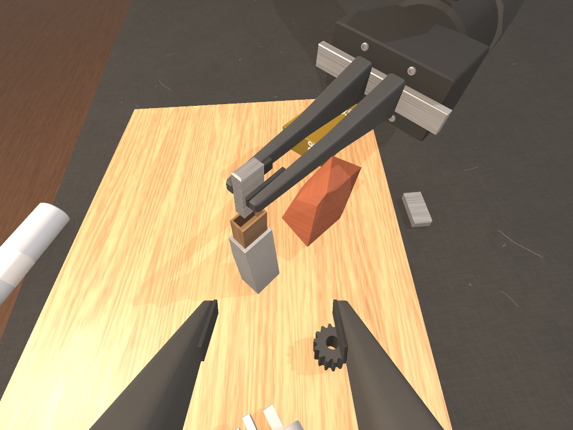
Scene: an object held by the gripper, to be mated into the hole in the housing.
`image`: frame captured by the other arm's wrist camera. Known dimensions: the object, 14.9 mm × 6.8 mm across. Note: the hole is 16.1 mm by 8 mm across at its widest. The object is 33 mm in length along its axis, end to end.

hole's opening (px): (248, 216)
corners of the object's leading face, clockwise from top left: (238, 212), (255, 198), (261, 203), (244, 217)
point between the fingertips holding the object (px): (240, 197)
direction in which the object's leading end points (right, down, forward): [-0.06, 0.54, 0.84]
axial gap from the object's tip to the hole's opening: 7 mm
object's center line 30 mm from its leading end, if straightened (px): (246, 173)
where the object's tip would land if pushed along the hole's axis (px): (250, 213)

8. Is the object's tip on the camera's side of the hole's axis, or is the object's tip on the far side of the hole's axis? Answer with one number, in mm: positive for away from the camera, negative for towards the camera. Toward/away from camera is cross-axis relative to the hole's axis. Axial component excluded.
1

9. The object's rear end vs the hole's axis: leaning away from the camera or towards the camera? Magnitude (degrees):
away, 1°

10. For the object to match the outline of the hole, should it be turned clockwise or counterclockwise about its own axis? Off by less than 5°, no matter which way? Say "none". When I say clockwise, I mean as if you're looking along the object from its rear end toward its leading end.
none

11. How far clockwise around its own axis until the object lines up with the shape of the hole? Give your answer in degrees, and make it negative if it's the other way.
1

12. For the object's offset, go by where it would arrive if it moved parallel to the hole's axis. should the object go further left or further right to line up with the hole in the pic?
further left
